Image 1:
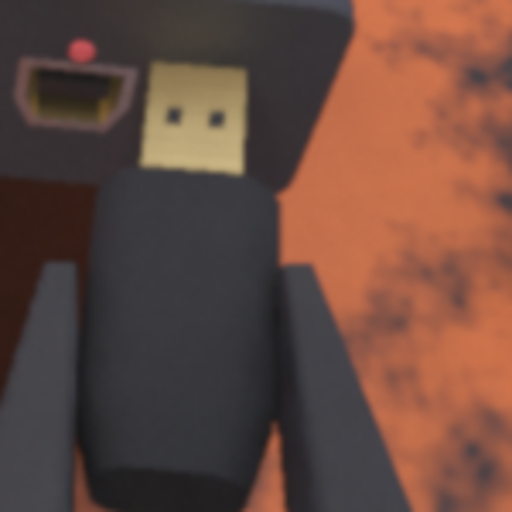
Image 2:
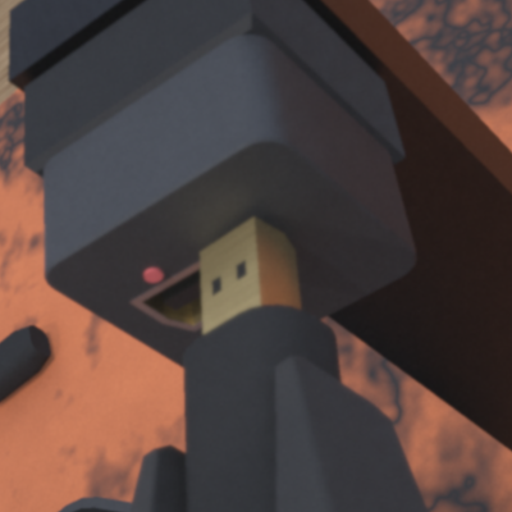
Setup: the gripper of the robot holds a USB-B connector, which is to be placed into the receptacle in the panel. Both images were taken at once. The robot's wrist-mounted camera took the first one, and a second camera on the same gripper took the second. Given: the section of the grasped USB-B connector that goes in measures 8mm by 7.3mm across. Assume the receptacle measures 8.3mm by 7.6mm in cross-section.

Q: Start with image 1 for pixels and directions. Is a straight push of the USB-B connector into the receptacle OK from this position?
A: Not yet. Tilt the USB-B connector's back end 4° right, pivoting on its tip. Twist it 8° clockwise, as seen from its back end. Move the USB-B connector 11 mm left and 2 mm away from the camera. Then push it straight in.
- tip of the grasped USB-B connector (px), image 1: (197, 90)
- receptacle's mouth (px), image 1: (73, 96)
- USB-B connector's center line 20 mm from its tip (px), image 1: (182, 292)
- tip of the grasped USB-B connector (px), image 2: (251, 246)
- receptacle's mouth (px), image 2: (192, 299)
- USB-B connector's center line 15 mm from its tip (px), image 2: (260, 371)
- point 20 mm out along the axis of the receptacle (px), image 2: (210, 461)
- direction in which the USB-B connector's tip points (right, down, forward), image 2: [-0.04, -0.78, 0.63]
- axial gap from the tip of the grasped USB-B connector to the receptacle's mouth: 0 mm
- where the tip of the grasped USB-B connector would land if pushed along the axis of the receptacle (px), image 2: (251, 243)
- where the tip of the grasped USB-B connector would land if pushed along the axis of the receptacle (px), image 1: (197, 86)
